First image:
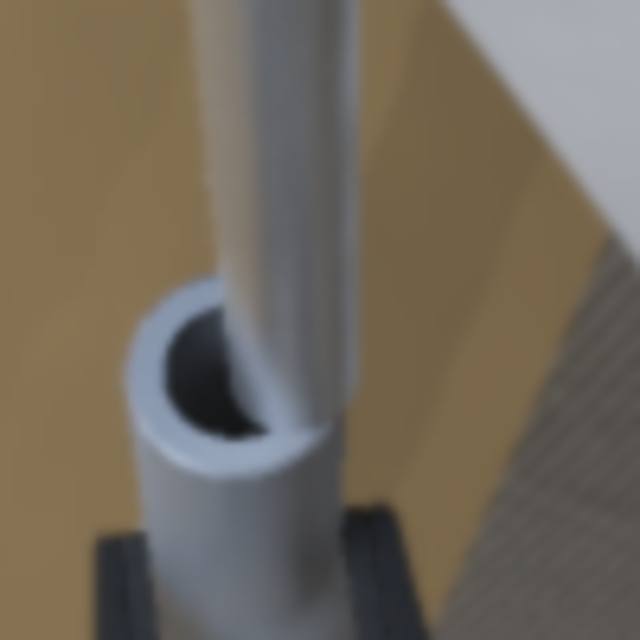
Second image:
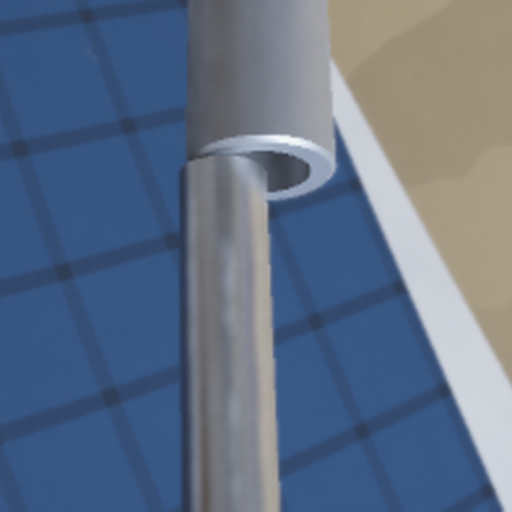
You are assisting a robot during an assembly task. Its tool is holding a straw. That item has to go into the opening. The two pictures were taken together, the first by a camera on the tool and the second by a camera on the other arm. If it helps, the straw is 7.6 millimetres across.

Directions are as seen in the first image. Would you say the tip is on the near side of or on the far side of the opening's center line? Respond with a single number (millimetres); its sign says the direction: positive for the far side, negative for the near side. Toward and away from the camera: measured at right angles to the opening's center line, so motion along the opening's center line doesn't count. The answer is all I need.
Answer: 0
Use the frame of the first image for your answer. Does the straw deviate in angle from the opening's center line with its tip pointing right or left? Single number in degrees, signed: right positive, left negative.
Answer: 1.0
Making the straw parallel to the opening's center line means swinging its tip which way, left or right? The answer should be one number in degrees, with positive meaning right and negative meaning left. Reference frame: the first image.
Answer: -1.0
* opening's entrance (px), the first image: (236, 371)
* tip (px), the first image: (294, 373)
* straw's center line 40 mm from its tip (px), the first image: (278, 71)
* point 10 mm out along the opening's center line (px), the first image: (232, 306)
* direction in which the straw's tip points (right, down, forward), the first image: [0.05, 0.54, 0.84]
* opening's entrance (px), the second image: (260, 172)
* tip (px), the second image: (222, 174)
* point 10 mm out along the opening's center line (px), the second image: (262, 279)
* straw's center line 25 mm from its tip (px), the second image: (229, 457)
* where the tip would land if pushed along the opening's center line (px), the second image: (222, 169)
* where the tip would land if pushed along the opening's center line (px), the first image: (294, 376)
